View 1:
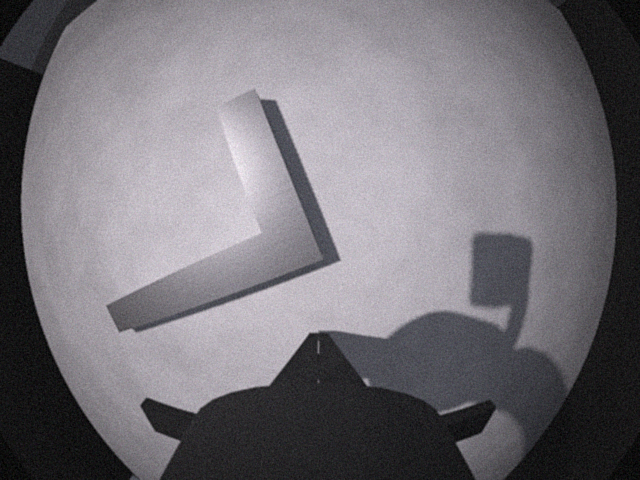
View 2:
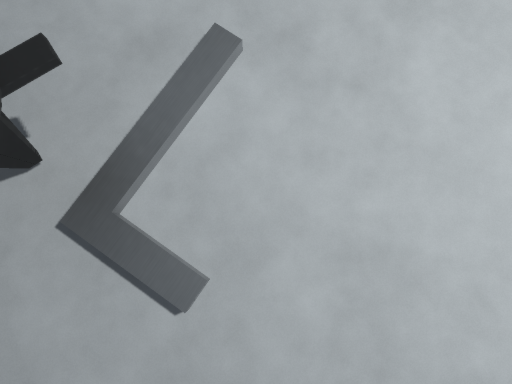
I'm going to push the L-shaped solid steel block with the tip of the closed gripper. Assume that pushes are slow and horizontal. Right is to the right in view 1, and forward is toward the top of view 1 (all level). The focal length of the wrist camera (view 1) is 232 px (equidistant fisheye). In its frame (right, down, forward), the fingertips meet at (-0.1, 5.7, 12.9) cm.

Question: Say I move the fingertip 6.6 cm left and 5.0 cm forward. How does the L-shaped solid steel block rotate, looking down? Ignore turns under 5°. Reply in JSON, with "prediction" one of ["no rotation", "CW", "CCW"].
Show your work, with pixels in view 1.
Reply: The push goes from (318, 337) to (203, 252).
In view 1, it goes mostly left.
The center of mass is at (203, 252).
The push's line passes through the center of mass.
Pushing left, through the center of mass, slides it with almost no turn.
Answer: {"prediction": "no rotation"}

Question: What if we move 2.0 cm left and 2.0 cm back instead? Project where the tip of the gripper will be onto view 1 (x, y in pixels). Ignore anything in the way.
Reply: (286, 362)
